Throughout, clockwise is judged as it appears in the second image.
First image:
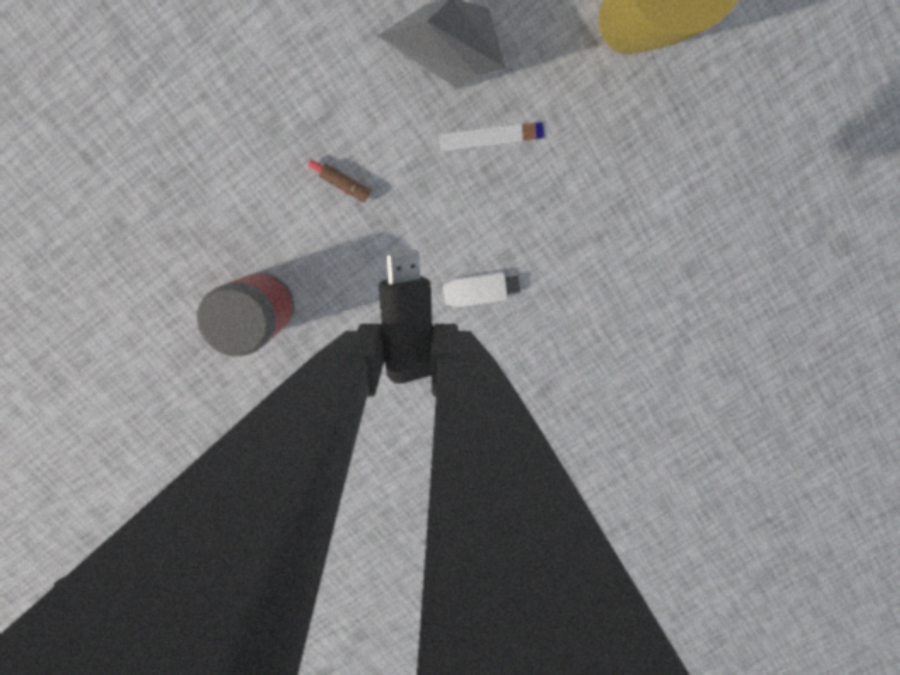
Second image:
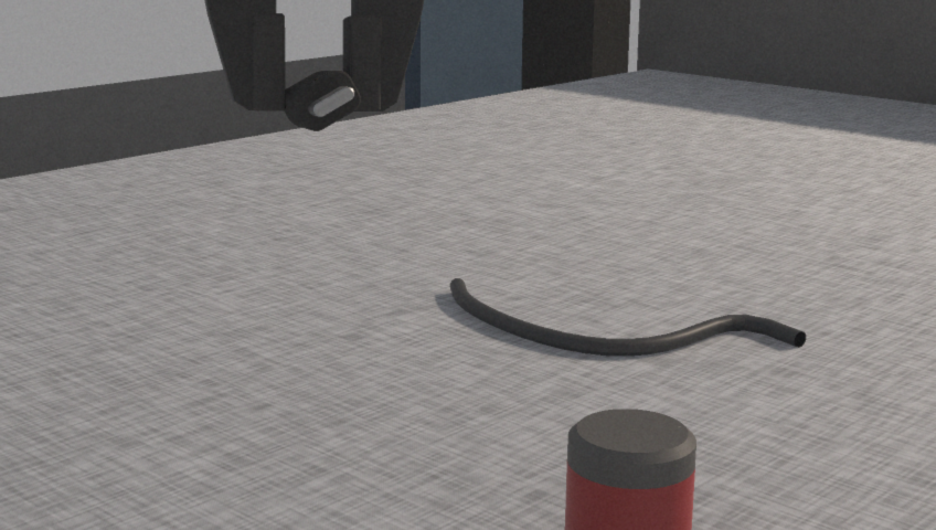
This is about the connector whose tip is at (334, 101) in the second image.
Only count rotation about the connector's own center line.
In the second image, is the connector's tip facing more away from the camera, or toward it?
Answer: Toward

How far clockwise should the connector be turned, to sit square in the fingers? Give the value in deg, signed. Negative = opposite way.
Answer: 30

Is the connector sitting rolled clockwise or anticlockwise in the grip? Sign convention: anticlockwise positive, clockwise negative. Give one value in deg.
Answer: 30
